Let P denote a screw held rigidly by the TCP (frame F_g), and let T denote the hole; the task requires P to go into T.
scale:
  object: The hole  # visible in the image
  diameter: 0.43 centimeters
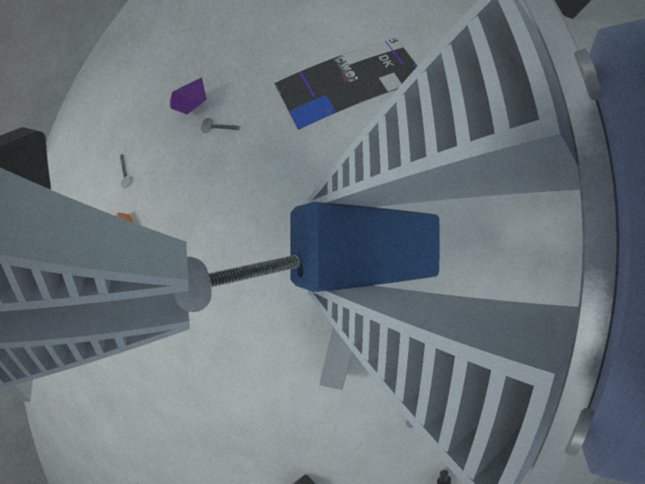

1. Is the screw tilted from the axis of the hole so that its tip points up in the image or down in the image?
up

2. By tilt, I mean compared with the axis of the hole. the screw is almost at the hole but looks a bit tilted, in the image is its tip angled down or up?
its tip is angled up.

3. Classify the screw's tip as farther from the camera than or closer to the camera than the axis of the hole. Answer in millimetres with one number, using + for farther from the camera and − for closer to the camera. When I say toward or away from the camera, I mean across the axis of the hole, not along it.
1

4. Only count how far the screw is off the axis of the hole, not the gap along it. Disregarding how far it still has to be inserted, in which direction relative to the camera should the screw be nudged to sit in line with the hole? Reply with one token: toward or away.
toward

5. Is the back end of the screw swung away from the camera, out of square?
No

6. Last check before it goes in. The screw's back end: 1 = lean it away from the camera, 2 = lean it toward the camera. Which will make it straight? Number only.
1
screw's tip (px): (296, 261)
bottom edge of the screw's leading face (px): (298, 267)
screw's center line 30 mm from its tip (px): (195, 283)
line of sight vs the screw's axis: 61°
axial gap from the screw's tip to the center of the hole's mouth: 0 mm
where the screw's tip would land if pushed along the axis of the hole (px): (298, 261)
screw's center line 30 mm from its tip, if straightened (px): (192, 263)
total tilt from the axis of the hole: 10°
